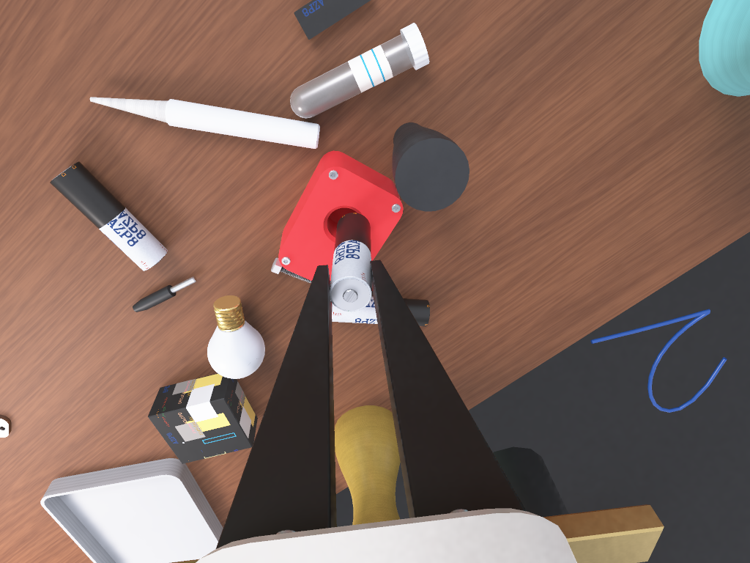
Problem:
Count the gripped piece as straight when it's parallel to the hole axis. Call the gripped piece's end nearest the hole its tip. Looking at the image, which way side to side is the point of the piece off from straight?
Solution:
Right

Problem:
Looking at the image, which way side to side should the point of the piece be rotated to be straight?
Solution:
Left

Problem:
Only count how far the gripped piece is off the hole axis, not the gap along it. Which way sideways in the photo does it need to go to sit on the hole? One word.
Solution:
left
